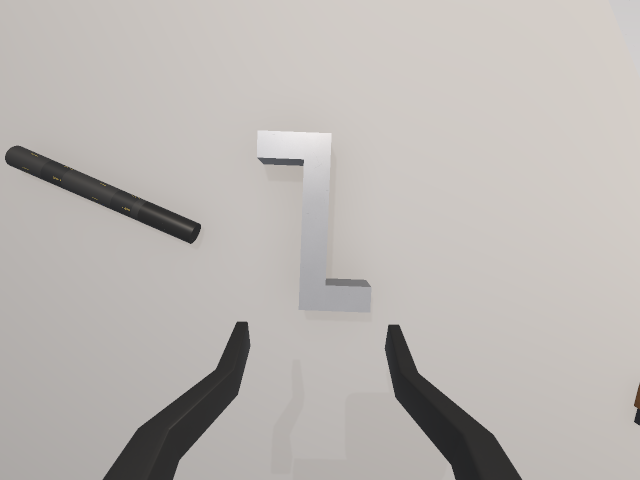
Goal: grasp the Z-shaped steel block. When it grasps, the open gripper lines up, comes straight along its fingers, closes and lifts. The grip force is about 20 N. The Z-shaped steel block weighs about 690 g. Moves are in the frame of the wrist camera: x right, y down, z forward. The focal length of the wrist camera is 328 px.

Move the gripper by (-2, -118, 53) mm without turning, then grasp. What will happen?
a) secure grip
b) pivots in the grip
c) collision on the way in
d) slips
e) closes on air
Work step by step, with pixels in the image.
Open fingertips: (264, 115) and (364, 116)
Their height above the table: 45 mm
Way in: clear.
Between the pads: nothing. They close 36 mm to the side of it.
Answer: e

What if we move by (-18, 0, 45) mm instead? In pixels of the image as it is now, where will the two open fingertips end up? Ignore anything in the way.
(234, 312) and (339, 314)

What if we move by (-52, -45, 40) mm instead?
(172, 235) and (279, 237)

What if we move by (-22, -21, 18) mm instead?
(213, 281) and (335, 284)

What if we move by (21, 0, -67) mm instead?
(275, 415) and (528, 419)
